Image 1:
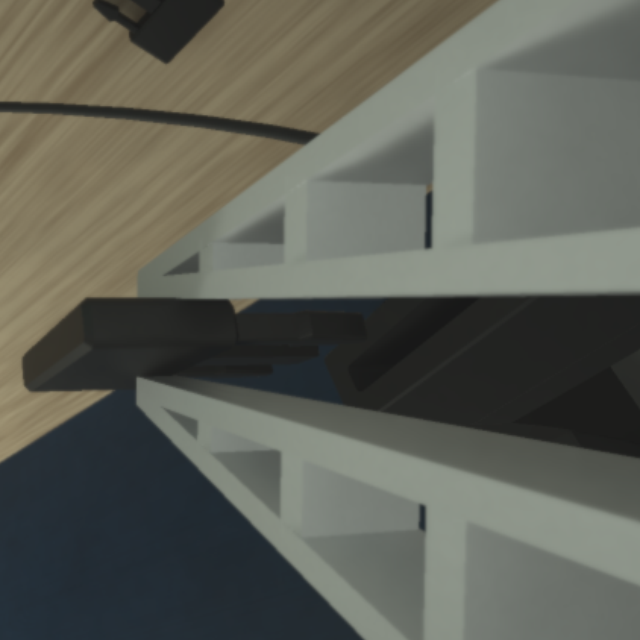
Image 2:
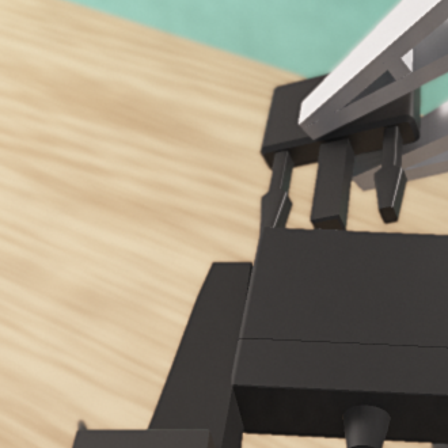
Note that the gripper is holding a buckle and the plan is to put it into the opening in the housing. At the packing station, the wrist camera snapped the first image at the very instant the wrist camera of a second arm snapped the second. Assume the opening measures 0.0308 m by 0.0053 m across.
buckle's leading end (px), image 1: [308, 347]
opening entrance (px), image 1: [411, 331]
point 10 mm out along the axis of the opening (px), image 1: [354, 332]
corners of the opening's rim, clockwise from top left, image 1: [346, 367], [476, 254], [495, 285], [358, 394]
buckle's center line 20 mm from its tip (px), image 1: [197, 348]
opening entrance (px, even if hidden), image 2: [377, 258]
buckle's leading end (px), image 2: [327, 227]
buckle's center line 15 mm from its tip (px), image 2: [334, 172]
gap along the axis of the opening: 10.5 mm
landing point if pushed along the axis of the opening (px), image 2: [322, 269]
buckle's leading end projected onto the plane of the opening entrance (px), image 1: [363, 346]
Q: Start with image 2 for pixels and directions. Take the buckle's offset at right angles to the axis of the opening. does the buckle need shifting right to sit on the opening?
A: yes
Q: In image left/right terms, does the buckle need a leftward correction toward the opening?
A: No
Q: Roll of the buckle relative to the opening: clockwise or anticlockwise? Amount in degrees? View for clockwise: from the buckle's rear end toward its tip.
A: clockwise, 18 deg
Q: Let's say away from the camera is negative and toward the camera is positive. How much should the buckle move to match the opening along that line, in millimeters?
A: +4.4 mm
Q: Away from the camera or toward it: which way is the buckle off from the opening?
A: away
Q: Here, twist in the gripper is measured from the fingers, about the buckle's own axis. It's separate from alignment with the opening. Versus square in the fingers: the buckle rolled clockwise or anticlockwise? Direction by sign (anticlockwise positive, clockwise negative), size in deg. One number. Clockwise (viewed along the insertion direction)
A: 18
